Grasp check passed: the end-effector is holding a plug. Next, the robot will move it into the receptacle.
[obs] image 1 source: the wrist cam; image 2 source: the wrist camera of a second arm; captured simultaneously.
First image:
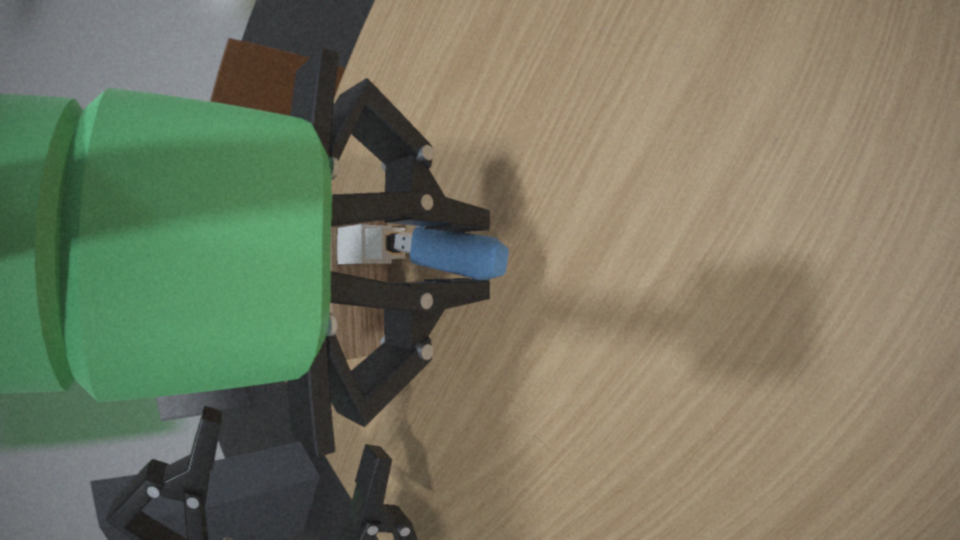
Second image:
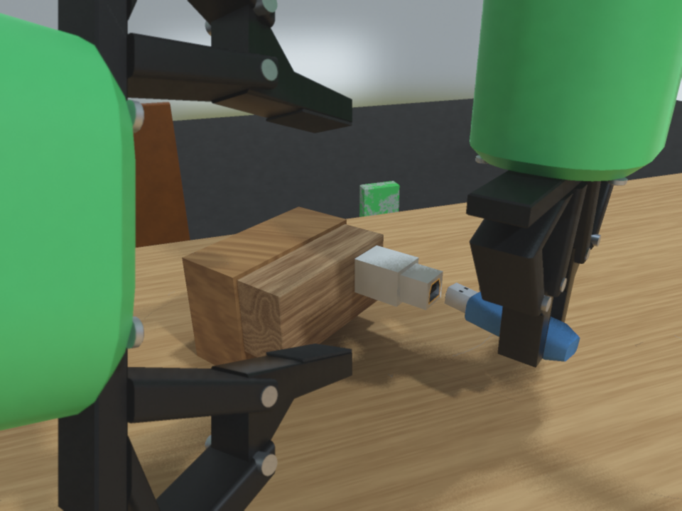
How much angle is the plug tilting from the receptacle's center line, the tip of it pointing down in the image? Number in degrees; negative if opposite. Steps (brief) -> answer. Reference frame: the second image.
Tip at (450, 292)
50 mm back along its center line: (567, 346)
If it were straight, that would be at (577, 332)
The difference has a component of 17.0 px down in the image
At about 2.81 px/mm, that's 17.0 / 2.81 = 6.0 mm
Its rear end leans asin(6.0 / 50) = 7° that way, so its tip points up in the image
Final answer: -7
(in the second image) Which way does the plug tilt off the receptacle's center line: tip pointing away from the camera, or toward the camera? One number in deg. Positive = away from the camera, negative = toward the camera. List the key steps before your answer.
If it were straight, the plug would be seen about 69° from end-on
It's seen about 62° from end-on
Its rear end leans 69 - 62 = 7° toward the camera, so its tip points away from the camera
Final answer: 7
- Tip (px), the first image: (401, 241)
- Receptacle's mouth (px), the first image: (393, 242)
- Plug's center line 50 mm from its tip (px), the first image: (496, 260)
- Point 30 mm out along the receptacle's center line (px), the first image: (441, 239)
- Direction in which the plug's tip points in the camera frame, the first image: [-0.77, -0.17, 0.62]
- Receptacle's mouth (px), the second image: (434, 290)
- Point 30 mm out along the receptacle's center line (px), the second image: (503, 312)
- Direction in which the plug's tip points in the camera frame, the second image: [-0.69, -0.34, 0.64]
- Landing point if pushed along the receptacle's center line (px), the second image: (435, 287)
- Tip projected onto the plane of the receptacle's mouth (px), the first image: (391, 242)
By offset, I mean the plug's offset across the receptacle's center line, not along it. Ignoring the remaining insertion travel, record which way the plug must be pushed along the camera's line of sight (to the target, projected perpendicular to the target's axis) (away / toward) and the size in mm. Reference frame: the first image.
Away, 1.5 mm
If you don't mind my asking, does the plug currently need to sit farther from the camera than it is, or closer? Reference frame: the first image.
farther
